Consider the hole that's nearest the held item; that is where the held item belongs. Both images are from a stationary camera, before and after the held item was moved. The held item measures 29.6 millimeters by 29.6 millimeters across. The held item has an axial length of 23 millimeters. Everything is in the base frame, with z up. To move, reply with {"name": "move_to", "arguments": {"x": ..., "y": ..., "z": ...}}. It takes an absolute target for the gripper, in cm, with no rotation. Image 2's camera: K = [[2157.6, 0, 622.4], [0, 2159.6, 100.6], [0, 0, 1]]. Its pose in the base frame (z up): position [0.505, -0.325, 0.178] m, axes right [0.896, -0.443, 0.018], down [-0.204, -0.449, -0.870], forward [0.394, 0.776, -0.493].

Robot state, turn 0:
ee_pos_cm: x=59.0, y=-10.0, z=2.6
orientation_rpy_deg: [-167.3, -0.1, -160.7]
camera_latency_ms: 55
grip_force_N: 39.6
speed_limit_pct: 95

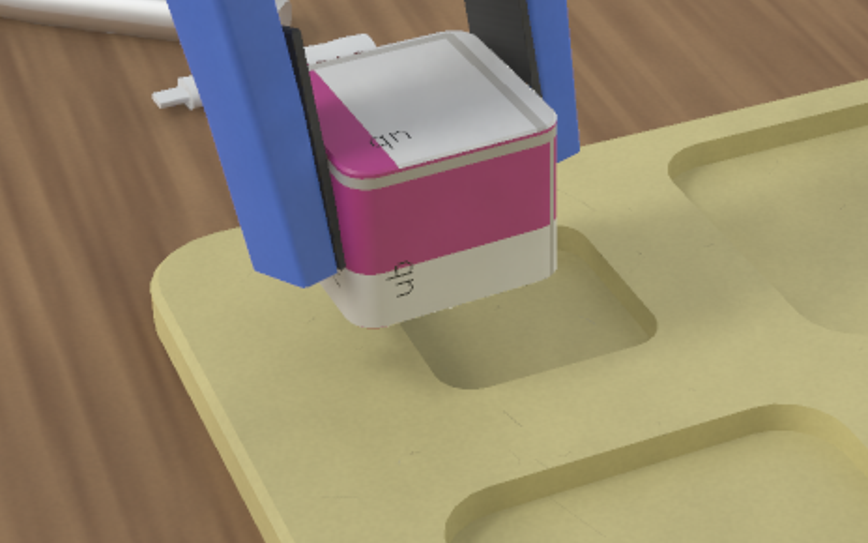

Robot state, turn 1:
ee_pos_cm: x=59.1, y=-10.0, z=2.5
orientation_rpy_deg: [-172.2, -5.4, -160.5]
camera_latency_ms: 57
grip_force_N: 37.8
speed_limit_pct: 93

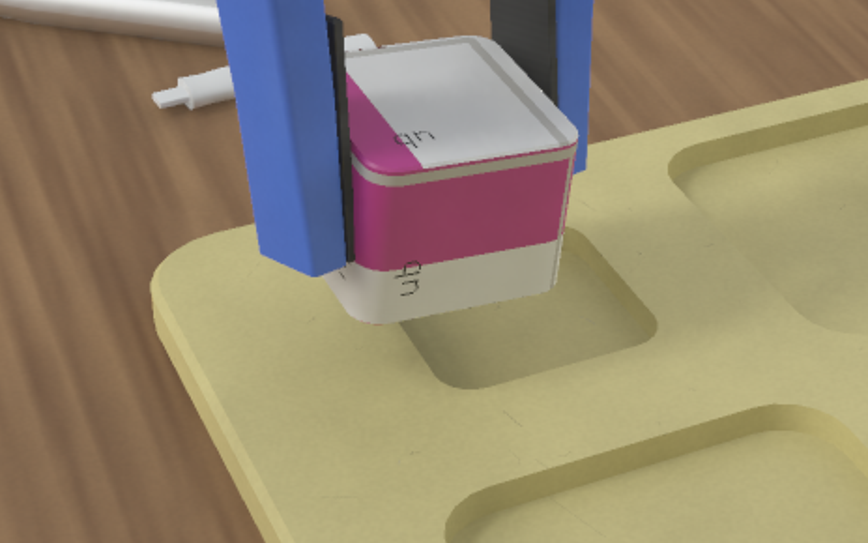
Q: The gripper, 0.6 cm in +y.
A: {"name": "move_to", "arguments": {"x": 59.1, "y": -9.4, "z": 2.5}}
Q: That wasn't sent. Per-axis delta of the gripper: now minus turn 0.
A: x=0.1, y=0.0, z=-0.1
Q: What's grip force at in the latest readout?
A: 37.8 N
